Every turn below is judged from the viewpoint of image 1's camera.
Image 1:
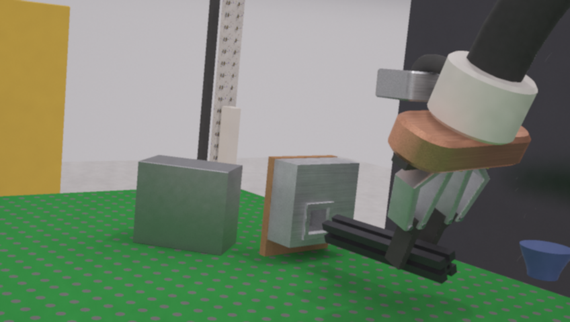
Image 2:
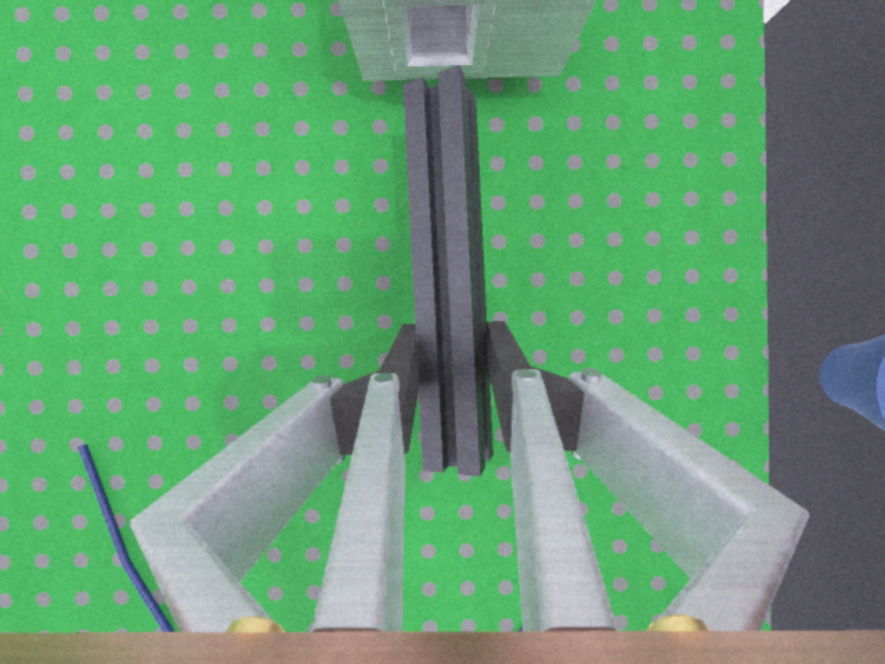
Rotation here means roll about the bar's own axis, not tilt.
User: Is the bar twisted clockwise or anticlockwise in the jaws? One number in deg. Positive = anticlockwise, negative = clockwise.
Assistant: 18.9
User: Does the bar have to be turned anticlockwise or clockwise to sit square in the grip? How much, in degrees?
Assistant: 18.9 deg clockwise
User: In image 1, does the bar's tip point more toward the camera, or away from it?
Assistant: away
